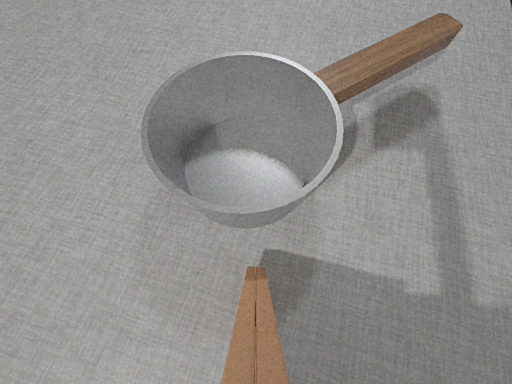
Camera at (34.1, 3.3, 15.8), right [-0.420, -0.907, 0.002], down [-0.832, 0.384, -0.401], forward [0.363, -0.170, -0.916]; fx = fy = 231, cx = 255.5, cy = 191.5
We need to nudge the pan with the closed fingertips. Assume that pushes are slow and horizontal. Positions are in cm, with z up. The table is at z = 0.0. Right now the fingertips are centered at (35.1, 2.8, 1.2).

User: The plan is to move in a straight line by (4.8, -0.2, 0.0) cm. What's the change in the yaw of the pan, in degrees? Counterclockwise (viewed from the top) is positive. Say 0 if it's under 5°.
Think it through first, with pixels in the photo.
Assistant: The push goes from (255, 274) to (229, 204).
In the photo, it goes mostly up.
The center of mass is at (258, 143). Projected to the push's height, it's at (258, 151).
The push's line passes left of the center of mass.
Pushing up, left of the center of mass, turns it clockwise.
Answer: -10

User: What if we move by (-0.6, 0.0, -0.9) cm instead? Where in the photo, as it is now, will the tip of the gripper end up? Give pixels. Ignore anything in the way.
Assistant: (259, 284)

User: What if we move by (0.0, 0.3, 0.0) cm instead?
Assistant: (251, 276)

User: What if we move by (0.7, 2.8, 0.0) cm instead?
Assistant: (207, 284)

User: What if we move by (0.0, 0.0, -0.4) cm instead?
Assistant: (255, 274)
